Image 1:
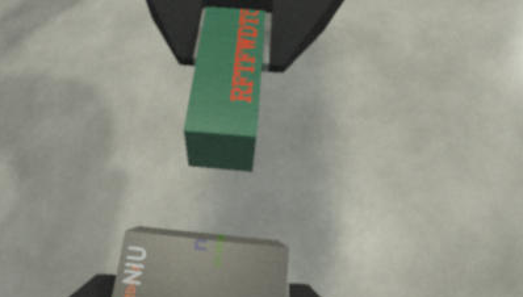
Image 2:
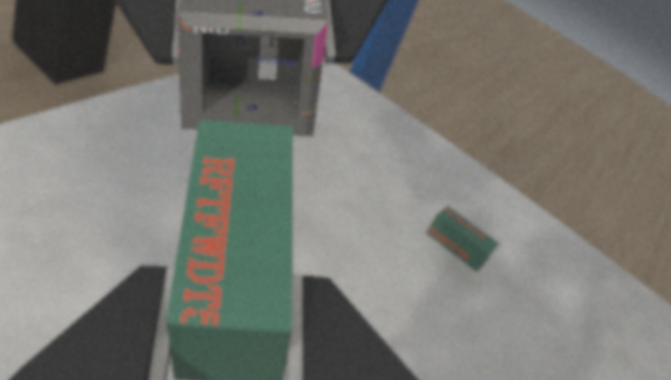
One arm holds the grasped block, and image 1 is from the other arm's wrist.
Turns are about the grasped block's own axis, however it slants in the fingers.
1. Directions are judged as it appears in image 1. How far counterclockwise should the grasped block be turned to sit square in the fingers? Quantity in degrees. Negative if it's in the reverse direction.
0

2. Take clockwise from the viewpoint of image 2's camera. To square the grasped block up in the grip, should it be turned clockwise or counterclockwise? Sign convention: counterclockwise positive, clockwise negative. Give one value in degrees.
0
